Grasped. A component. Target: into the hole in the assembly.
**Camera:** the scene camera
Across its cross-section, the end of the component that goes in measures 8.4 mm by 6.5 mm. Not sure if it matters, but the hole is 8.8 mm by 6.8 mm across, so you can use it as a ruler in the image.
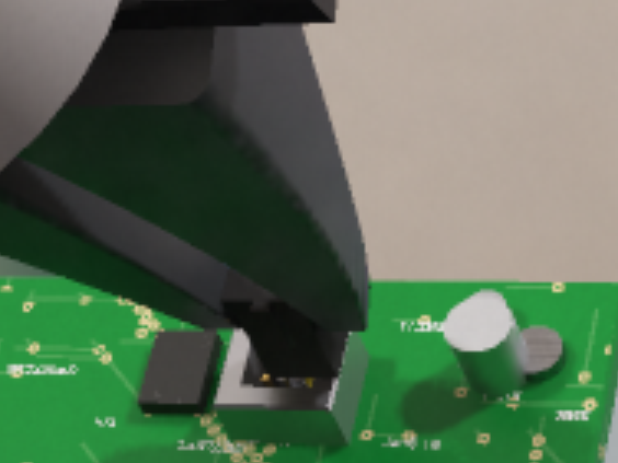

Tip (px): [309, 356]
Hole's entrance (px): [281, 363]
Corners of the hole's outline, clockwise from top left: [251, 338], [322, 339], [311, 388], [239, 386]
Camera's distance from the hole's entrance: 43.8 cm
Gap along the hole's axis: 0.9 mm
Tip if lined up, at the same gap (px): [278, 358]
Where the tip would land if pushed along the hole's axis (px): [312, 360]
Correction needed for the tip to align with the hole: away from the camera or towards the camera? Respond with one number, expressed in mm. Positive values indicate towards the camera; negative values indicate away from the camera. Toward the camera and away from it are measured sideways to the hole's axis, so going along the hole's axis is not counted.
-1.7
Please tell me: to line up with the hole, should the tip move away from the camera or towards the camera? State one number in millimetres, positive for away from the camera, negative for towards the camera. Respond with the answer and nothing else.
1.7
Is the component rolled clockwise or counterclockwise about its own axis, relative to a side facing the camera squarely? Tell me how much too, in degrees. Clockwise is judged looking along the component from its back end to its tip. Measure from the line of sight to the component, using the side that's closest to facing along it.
Clockwise, 33.6°
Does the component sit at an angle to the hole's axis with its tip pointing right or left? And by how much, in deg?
0.0°
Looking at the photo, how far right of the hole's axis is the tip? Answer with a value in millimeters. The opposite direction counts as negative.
3.3
